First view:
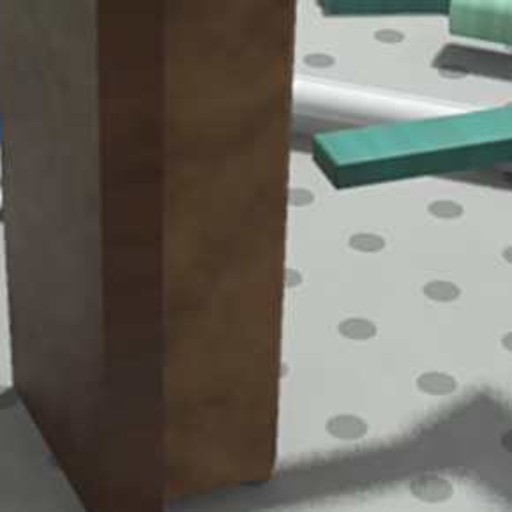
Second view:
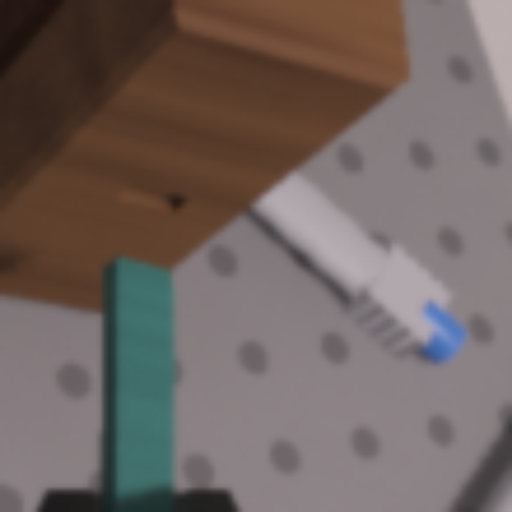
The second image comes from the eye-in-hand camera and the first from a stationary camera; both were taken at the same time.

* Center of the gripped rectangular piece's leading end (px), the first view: (323, 162)
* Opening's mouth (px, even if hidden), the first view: (232, 171)
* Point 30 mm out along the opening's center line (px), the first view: (461, 128)
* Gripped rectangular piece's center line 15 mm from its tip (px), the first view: (441, 144)
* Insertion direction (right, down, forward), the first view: [-0.90, 0.23, -0.37]
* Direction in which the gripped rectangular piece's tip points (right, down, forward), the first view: [-0.92, 0.19, -0.33]
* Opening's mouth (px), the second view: (152, 199)
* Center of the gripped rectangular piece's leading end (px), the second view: (137, 268)
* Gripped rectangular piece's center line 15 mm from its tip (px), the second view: (137, 387)
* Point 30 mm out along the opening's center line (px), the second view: (166, 434)
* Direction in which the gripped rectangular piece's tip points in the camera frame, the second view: [0.00, -0.95, 0.32]
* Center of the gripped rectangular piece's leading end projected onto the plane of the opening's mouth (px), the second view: (133, 191)
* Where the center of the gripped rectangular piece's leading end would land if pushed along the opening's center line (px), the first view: (243, 178)
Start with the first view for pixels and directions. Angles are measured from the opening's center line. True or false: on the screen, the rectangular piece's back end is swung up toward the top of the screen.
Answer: False
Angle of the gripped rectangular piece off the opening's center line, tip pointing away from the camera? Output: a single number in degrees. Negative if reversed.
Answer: 3
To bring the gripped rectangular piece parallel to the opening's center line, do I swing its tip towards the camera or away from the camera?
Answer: Towards
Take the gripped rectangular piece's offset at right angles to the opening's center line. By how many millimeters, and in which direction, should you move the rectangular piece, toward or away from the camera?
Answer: 3.0 mm away from the camera
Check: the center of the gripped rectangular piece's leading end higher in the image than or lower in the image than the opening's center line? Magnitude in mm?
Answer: 1.0 mm lower
